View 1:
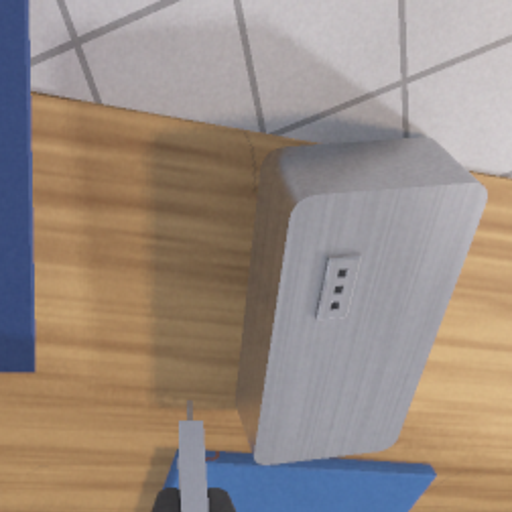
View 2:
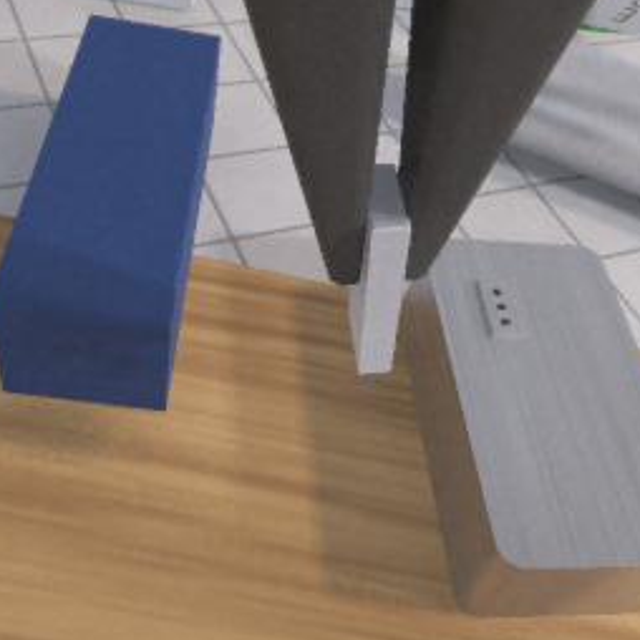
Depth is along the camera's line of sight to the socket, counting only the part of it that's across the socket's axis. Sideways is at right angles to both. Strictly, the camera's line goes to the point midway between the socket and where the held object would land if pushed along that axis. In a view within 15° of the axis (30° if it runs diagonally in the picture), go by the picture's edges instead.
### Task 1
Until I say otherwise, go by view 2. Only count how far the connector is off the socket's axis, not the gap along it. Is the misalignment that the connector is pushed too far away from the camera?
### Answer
No
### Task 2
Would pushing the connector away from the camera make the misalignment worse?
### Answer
No
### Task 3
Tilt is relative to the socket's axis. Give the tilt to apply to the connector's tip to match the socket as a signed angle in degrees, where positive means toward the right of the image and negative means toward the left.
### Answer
-8°
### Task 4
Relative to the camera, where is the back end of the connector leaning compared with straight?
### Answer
Toward the camera
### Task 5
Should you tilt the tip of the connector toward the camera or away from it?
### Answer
toward
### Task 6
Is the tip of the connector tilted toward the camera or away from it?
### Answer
away
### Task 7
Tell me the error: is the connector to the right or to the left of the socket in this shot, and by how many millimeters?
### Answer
To the left, 15.4 millimeters
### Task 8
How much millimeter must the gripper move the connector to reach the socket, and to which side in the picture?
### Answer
15.4 mm to the right
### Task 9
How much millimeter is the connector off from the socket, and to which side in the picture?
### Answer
15.4 mm to the left
